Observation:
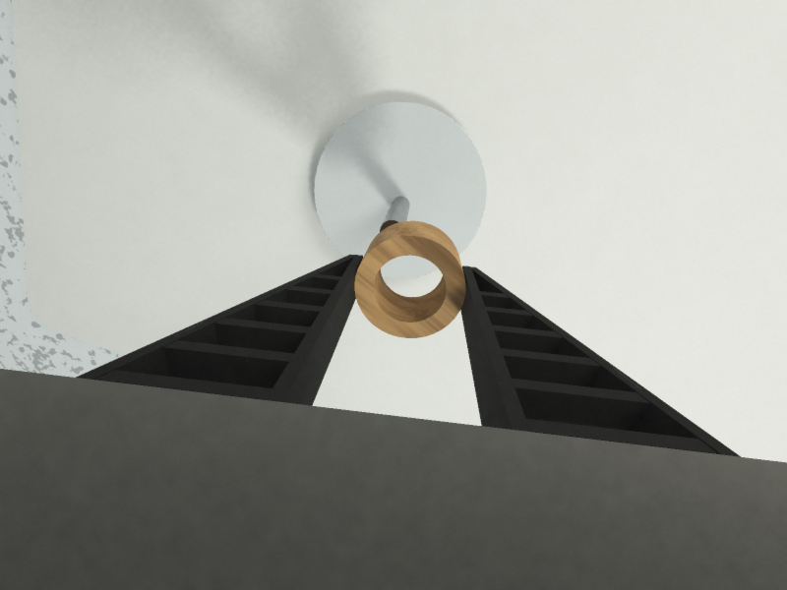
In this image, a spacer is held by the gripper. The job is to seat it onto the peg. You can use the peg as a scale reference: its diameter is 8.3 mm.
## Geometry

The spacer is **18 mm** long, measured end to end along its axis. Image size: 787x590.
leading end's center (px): (411, 268)
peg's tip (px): (391, 232)
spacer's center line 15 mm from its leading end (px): (409, 286)
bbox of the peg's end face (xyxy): [379, 220, 403, 243]
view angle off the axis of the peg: 15 degrees
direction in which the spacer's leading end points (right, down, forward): [0.08, -0.40, 0.91]
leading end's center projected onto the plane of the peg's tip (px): (413, 256)
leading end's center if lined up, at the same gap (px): (388, 241)
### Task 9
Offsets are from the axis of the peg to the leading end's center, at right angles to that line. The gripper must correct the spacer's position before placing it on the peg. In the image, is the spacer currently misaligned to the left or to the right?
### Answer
To the right
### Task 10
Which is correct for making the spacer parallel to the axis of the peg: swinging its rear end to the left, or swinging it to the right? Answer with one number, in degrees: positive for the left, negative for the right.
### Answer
0
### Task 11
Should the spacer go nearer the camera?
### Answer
Yes
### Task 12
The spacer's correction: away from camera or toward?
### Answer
Toward the camera.
